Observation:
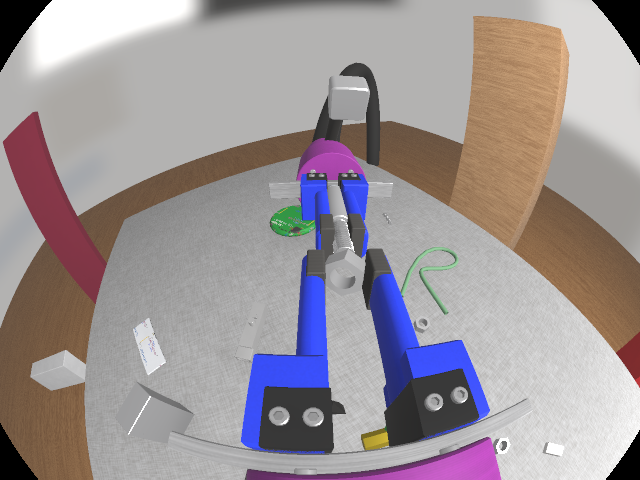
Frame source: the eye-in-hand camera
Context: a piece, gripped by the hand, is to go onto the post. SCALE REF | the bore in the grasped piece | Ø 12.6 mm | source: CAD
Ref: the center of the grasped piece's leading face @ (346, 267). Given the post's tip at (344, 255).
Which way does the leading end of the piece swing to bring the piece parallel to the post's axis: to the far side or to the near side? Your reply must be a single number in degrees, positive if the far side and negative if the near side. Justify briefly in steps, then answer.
Leading end at (346, 267)
10 mm back along its center line: (342, 278)
If it were straight, that would be at (349, 281)
The difference has a component of 3.2 px to the near side
At about 1.41 px/mm, that's 3.2 / 1.41 = 2.3 mm
Its rear end leans asin(2.3 / 10) = 13° that way, so its leading end points to the far side
=> -13
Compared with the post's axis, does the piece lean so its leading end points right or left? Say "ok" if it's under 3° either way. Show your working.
Leading end at (346, 267)
10 mm back along its center line: (342, 278)
If it were straight, that would be at (349, 281)
The difference has a component of 5.7 px left
At about 2.06 px/mm, that's 5.7 / 2.06 = 2.8 mm
Its rear end leans asin(2.8 / 10) = 16° that way, so its leading end points right
=> Right
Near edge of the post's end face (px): (343, 247)
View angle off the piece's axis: 34°
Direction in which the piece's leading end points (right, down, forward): [0.28, -0.45, 0.85]
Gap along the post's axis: 9.8 mm
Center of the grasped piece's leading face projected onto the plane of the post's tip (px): (344, 255)
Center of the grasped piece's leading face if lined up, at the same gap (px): (346, 267)
